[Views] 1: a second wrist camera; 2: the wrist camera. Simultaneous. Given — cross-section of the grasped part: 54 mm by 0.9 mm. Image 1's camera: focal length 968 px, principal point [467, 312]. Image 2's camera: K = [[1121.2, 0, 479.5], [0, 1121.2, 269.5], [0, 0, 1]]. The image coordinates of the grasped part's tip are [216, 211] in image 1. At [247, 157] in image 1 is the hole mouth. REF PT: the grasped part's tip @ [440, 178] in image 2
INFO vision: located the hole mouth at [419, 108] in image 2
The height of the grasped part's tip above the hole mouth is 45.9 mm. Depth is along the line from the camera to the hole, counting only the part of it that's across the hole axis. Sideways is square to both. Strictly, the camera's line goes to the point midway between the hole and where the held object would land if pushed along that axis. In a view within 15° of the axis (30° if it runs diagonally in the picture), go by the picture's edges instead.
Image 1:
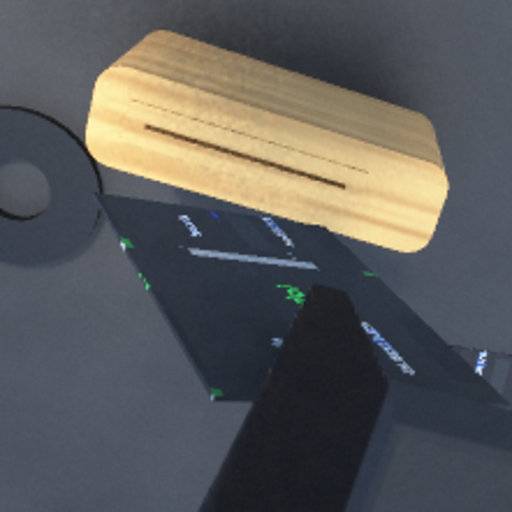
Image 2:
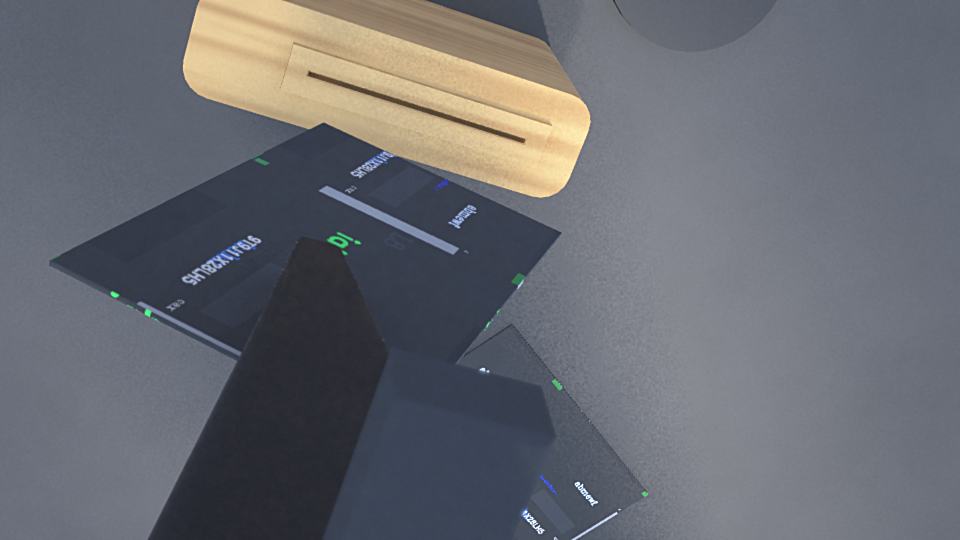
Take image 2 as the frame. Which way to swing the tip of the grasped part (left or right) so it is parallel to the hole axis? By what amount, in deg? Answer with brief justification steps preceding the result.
Tip at [440, 178]
50 mm back along its center line: [333, 259]
If it were straight, that would be at [460, 286]
The difference has a component of 121.0 px left
At about 6.2 px/mm, that's 121.0 / 6.2 = 19.5 mm
Its back end leans asin(19.5 / 50) = 23° that way, so its tip points right
=> 23° left

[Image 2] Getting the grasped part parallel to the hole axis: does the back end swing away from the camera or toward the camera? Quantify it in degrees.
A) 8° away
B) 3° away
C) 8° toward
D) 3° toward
A

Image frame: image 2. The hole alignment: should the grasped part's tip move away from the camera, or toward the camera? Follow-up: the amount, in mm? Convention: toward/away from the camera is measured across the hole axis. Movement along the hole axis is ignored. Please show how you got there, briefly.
Image 2: tip at [440, 178], hole at [419, 108]
Image 1: tip at [216, 211], hole at [247, 157]
Let g be the gap along the axis, d the offset away from image 2's camera, and s the offset to the right in image 2
s ≈ 1.9 mm
In image 2 it looks 14.3 mm out along the axis: 0.29 g + 0.96 d - 0.01 s = 14.3
In image 1 it looks 13.9 mm out along the axis: 0.3 g - 0.8 d + 0.52 s = 13.9
Solving: g = 45.9 mm, d = 1.1 mm
=> 1.1 mm toward

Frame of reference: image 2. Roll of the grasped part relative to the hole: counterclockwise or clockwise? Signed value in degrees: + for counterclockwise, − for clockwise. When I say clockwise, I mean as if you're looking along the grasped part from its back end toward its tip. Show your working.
Across its tip, its midline runs from [329, 126] to [554, 231]
Matched to the hole, that would run from [329, 126] to [554, 231]
So it's rolled about 0°
=> 0
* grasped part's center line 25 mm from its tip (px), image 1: [252, 254]
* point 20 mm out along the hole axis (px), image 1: [239, 179]
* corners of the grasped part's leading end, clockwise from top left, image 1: [99, 192], [319, 225], [318, 228], [99, 196]
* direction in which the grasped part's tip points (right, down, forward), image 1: [-0.49, -0.43, 0.75]
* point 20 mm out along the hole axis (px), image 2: [423, 134]
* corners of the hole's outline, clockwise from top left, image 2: [313, 72], [521, 138], [520, 142], [311, 77]
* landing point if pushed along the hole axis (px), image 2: [427, 110]
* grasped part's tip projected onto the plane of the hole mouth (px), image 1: [239, 155]
